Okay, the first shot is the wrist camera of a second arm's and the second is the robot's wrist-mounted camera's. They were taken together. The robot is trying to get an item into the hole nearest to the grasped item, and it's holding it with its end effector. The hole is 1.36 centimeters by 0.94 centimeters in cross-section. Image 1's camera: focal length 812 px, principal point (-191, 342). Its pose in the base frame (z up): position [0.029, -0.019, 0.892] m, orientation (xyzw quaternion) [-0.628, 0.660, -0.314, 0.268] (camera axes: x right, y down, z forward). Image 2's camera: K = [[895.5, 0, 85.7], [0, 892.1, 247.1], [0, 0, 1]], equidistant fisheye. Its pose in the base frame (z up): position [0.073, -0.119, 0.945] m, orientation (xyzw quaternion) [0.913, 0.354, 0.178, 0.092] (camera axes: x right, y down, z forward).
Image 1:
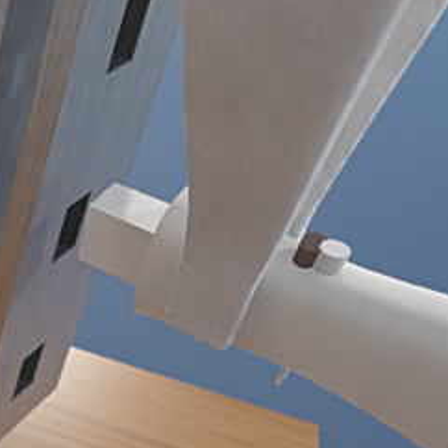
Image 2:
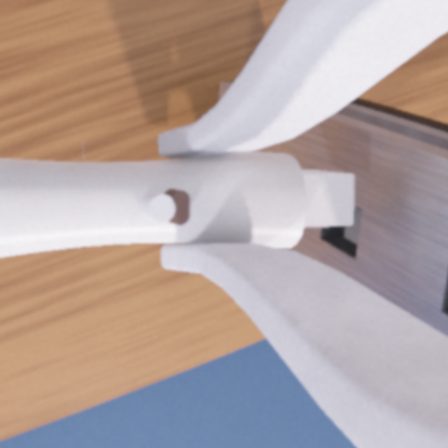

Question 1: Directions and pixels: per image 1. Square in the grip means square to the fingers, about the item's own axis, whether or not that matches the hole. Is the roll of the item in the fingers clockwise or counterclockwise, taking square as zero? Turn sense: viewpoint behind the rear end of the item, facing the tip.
clockwise
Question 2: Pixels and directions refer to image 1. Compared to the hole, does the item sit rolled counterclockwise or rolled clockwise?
counterclockwise
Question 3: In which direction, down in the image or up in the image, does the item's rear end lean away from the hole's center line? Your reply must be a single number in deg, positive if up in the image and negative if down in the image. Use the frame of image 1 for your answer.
1
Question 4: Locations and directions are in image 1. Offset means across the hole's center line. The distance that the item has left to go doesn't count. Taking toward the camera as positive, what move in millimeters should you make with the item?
-11.6 mm
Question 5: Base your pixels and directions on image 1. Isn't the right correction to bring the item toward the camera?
No
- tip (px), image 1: (95, 220)
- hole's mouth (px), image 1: (71, 227)
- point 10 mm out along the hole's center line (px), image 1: (113, 247)
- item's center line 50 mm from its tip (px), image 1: (367, 339)
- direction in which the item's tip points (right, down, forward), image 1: [-0.72, -0.47, 0.51]
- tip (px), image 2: (335, 196)
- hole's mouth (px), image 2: (340, 224)
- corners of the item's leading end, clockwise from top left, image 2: (318, 171), (354, 175), (353, 223), (317, 216)
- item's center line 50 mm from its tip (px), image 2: (70, 202)
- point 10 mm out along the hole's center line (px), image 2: (296, 226)
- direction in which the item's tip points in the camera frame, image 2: [0.96, -0.04, 0.27]
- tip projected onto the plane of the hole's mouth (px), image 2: (369, 196)
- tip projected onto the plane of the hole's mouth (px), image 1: (61, 205)
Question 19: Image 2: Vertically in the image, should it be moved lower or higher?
Lower
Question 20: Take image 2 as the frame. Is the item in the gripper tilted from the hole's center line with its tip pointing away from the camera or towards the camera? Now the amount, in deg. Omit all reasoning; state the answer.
away, 1°
